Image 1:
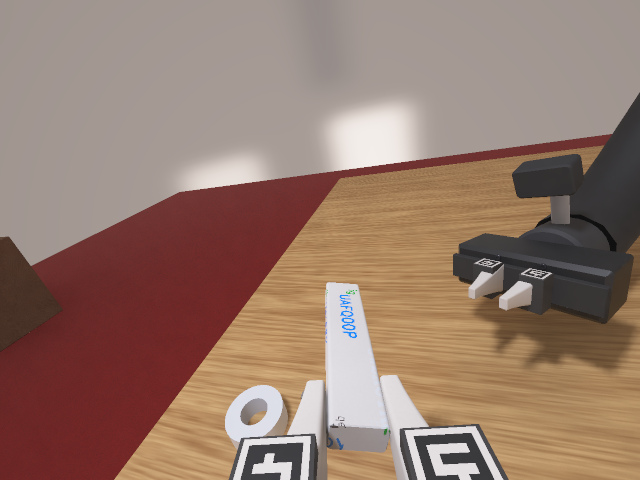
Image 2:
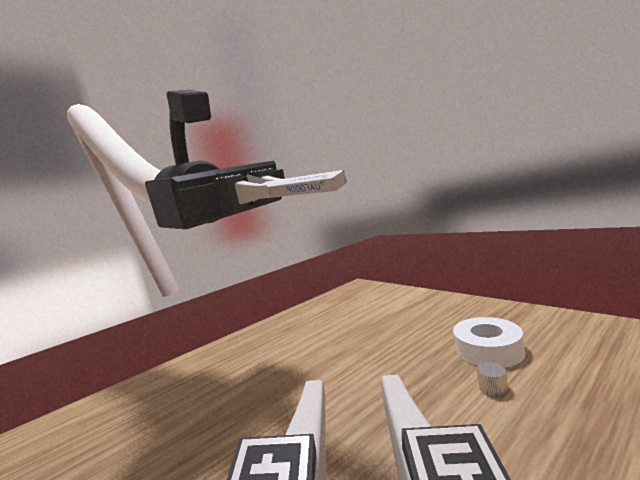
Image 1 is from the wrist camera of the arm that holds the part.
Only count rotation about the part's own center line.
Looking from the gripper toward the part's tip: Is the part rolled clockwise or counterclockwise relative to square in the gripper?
clockwise
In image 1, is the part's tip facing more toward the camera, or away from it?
away
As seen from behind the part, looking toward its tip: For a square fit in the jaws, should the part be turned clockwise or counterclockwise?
counterclockwise
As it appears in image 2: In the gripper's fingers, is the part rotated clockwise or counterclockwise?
counterclockwise
